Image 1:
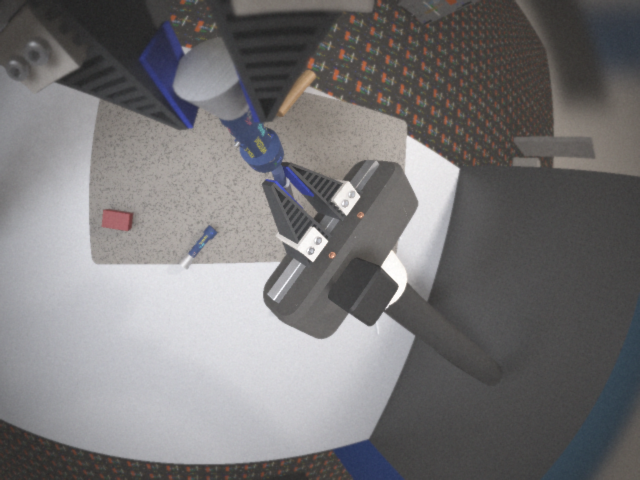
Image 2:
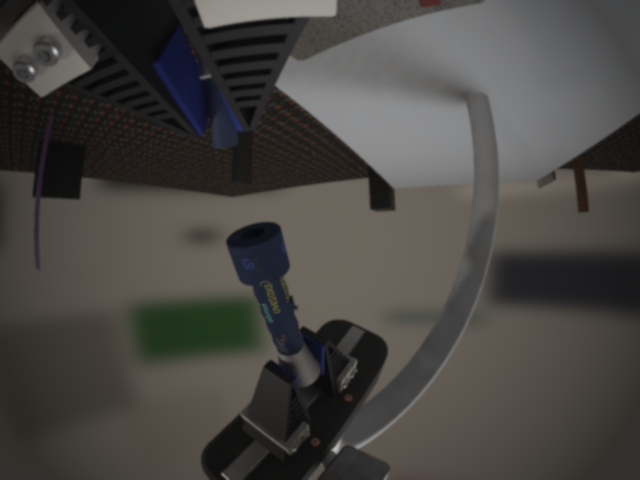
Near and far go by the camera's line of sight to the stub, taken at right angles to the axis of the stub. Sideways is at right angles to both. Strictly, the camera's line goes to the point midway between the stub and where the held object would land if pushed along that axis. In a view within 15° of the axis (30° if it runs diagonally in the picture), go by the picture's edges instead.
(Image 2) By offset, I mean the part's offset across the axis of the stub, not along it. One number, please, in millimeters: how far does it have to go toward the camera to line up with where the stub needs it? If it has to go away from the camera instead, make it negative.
-4 mm
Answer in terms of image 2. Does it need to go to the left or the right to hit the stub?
left
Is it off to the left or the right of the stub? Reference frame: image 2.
right
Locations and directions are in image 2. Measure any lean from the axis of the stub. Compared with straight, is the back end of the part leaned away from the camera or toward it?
Toward the camera
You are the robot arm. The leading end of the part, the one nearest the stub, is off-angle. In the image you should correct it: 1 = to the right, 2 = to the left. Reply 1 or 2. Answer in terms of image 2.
1
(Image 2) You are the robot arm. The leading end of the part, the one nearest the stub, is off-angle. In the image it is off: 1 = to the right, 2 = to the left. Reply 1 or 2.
2
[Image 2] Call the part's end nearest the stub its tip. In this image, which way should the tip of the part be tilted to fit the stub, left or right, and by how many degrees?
Right, 6 degrees
